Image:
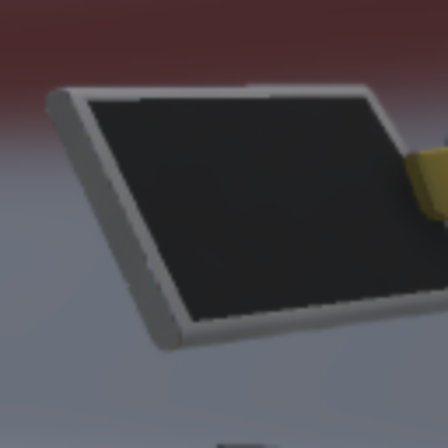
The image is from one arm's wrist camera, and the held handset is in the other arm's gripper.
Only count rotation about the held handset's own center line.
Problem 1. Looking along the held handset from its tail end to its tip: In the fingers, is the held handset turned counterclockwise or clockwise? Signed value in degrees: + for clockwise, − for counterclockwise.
13
